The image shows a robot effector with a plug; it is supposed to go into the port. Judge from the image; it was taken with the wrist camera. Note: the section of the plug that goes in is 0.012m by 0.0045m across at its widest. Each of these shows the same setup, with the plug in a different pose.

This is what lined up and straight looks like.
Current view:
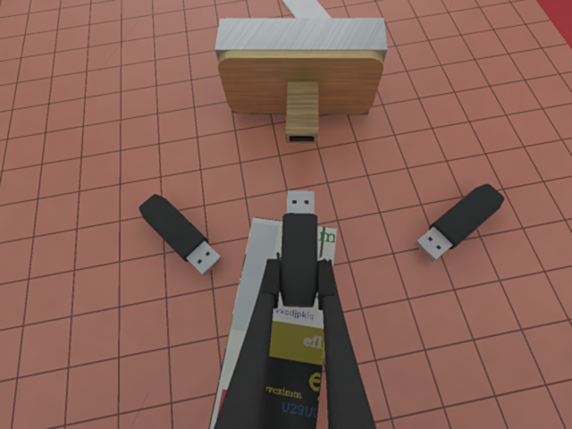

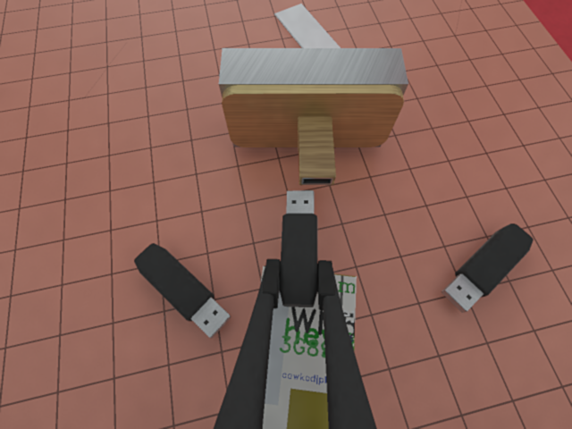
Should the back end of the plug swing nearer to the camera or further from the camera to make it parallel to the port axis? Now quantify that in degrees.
1° nearer
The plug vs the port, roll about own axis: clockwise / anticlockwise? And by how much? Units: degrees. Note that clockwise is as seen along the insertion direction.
6° anticlockwise
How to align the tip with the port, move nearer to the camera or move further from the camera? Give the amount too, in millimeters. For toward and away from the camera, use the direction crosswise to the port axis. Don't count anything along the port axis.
4.9 mm nearer
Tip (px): x=300, y=192
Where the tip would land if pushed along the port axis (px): x=300, y=187
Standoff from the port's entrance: 2.8 mm

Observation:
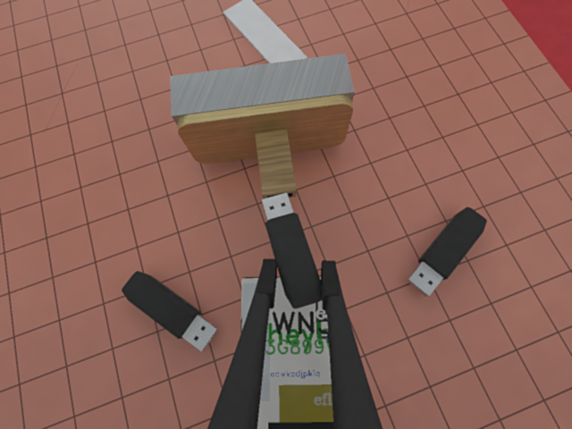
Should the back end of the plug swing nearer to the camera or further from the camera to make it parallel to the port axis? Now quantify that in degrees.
10° further
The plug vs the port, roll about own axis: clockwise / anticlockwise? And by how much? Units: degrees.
0°
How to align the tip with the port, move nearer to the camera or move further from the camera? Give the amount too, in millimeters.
1.8 mm further
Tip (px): x=274, y=198
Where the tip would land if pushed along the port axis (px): x=274, y=195
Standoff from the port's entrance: 1.3 mm

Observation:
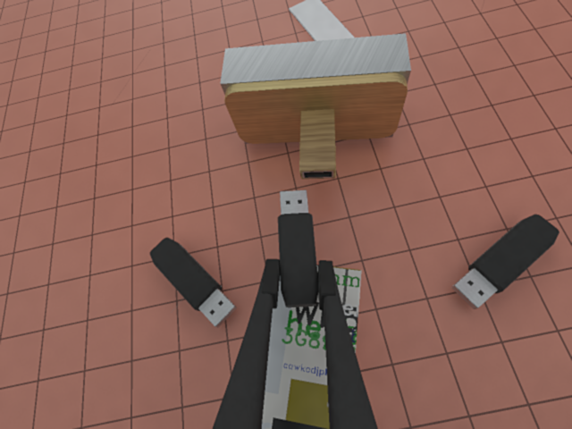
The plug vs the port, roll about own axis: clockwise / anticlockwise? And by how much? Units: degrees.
6° clockwise
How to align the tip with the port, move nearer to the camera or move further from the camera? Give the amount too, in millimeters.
6.1 mm nearer
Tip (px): x=293, y=192
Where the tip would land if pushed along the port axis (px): x=293, y=181
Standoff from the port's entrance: 6.0 mm

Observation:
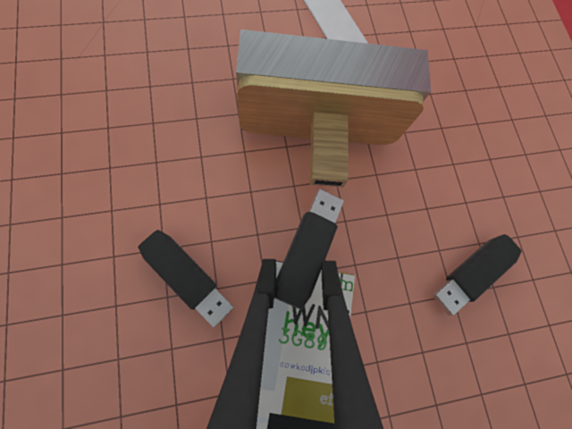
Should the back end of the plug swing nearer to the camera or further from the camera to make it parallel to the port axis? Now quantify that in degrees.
5° further
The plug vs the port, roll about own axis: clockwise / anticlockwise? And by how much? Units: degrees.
8° clockwise
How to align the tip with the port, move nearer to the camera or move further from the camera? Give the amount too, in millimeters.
2.2 mm nearer
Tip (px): x=330, y=195
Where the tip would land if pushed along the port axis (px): x=330, y=184
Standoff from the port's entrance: 5.2 mm

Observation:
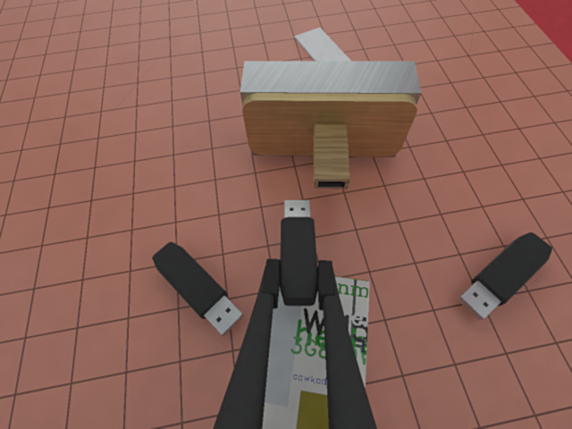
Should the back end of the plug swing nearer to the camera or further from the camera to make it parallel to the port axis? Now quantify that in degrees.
10° further
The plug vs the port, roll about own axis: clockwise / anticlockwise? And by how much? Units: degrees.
0°
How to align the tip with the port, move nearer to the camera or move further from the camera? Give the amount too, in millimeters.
9.8 mm nearer
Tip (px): x=297, y=202
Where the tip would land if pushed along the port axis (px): x=297, y=195
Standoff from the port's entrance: 3.9 mm

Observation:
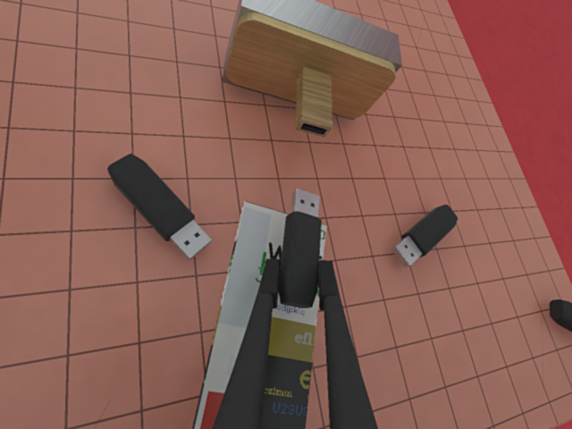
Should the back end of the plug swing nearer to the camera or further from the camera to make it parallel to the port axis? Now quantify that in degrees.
2° further
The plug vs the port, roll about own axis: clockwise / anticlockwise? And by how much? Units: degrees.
7° clockwise
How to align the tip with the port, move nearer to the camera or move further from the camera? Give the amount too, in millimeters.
7.2 mm nearer
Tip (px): x=305, y=193
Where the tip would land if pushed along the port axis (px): x=306, y=138
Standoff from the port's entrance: 30.2 mm

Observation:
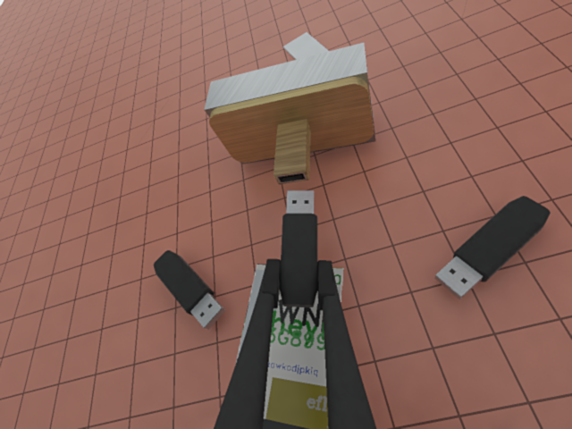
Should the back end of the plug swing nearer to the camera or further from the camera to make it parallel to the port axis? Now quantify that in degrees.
7° nearer
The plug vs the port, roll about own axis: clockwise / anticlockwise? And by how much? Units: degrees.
15° clockwise
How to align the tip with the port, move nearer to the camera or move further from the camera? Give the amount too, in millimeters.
1.3 mm further
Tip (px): x=300, y=192
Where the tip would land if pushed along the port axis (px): x=301, y=176
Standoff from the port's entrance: 8.9 mm
